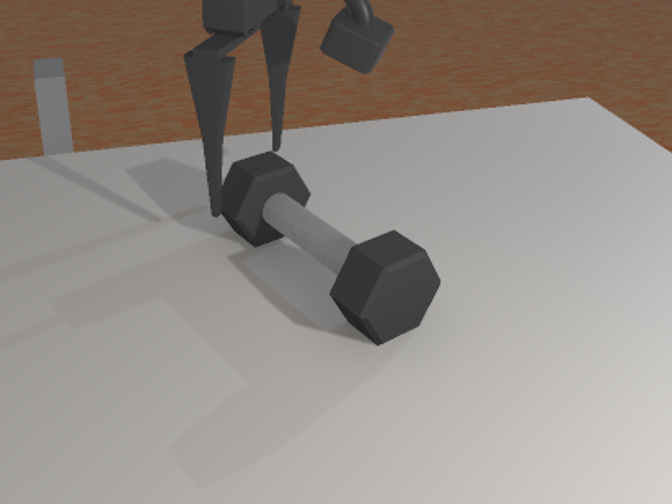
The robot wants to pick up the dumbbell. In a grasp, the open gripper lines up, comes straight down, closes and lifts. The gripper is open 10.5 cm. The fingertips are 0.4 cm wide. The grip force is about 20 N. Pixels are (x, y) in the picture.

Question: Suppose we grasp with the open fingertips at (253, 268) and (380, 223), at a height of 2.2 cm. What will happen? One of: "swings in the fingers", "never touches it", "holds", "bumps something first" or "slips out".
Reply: holds
